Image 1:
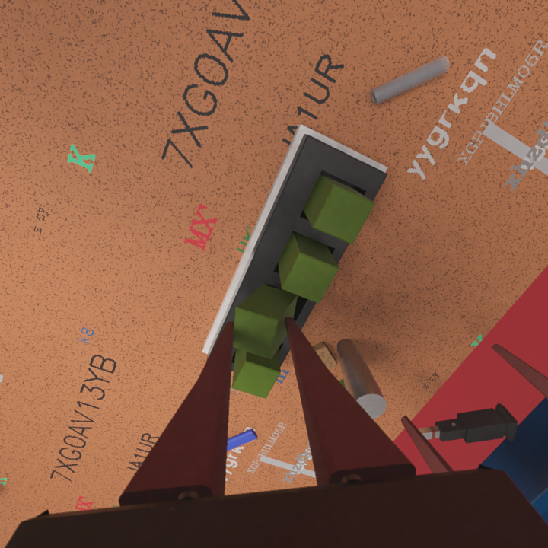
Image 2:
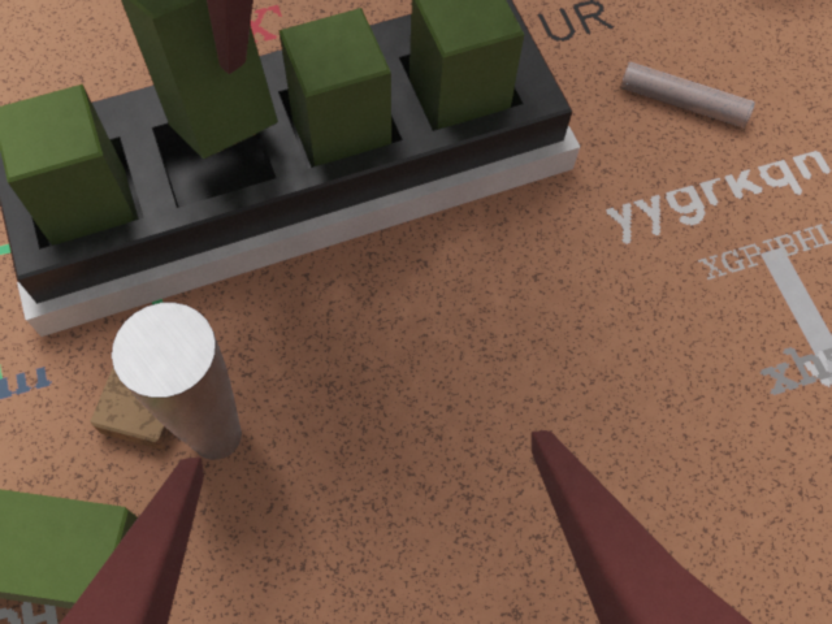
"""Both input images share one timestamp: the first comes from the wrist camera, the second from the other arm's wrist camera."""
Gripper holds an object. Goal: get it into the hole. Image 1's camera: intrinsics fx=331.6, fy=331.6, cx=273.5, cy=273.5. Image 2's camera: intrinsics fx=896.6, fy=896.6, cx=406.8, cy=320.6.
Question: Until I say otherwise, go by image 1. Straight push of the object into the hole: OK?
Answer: Not yet. Swing the object's rear end 19.6° right and 9.8° away from the camera, pivoting on its tip. Roll it 15.6° clockwise, as seen from its rear end. Shift the object 5.7 mm away from the camera. Then push it straight in.

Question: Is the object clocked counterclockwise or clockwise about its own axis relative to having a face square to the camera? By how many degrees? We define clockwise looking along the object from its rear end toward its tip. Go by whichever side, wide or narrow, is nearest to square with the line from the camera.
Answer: Counterclockwise, 27.8°

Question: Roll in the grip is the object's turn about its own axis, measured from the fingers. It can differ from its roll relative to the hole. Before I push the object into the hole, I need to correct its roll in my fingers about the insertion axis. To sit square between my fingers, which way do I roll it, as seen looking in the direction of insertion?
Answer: Counterclockwise

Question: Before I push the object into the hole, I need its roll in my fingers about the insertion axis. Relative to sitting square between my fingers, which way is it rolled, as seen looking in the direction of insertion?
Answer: Clockwise
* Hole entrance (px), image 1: (278, 309)
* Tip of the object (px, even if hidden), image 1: (277, 305)
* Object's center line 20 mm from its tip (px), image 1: (266, 318)
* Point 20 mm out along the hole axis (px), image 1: (280, 327)
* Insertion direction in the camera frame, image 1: [-0.04, -0.40, 0.91]
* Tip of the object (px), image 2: (223, 125)
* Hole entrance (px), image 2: (213, 152)
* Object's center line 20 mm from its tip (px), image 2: (200, 56)
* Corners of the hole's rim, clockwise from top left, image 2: (151, 127), (247, 99), (276, 178), (176, 208)
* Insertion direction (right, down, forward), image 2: [-0.02, 0.41, 0.91]
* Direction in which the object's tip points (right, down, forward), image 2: [0.14, 0.69, 0.71]
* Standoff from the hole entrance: 5.5 mm
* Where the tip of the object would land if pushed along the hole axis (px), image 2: (226, 137)
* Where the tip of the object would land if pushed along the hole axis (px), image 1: (276, 301)

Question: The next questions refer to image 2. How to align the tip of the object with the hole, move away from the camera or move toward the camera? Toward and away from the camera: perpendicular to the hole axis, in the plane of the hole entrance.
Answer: Toward

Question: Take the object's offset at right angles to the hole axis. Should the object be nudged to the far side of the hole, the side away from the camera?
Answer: No
